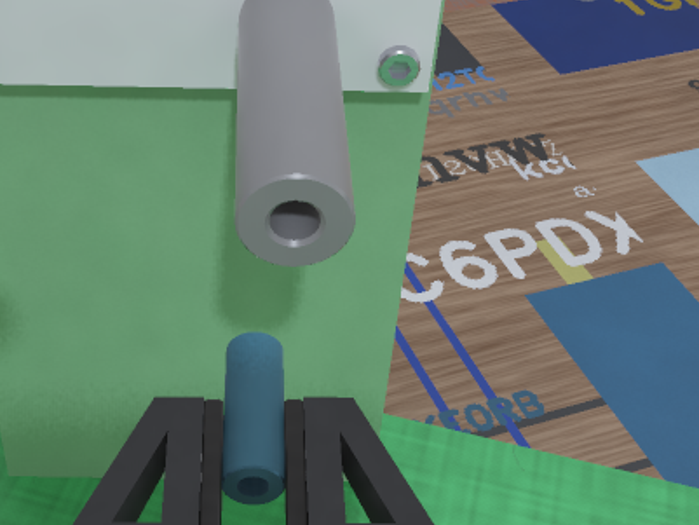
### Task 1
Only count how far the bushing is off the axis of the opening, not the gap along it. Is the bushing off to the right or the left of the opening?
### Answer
It's off to the left.
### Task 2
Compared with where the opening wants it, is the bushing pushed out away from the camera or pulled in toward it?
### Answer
Pulled in
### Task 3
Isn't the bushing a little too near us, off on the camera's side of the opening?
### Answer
Yes
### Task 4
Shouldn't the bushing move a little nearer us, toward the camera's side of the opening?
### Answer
No
